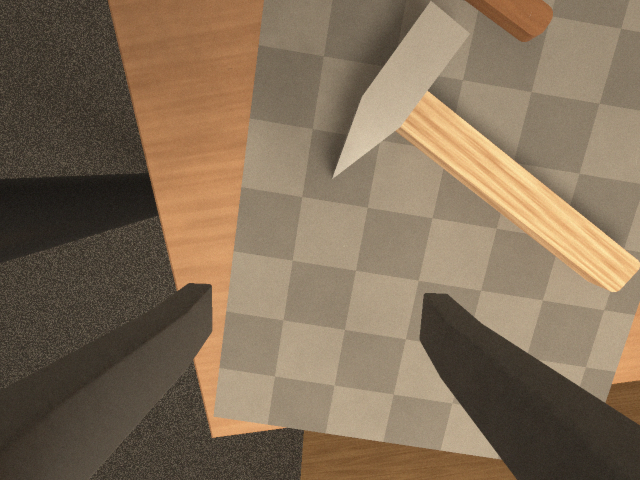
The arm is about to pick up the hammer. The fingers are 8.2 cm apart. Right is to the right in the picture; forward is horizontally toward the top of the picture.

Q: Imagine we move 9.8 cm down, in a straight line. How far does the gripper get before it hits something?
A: All the way

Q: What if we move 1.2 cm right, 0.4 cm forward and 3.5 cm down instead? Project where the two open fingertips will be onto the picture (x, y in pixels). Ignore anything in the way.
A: [257, 273] and [427, 280]

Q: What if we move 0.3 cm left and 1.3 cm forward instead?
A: [202, 277] and [415, 286]

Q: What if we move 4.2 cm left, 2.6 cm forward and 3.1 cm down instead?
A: [136, 230] and [315, 237]

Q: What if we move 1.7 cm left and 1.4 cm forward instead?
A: [167, 274] and [380, 283]

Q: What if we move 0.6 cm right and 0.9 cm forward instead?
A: [225, 286] and [437, 295]

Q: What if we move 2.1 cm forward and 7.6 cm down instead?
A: [247, 225] and [389, 231]

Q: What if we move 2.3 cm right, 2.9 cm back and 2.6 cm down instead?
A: [279, 345] and [452, 352]
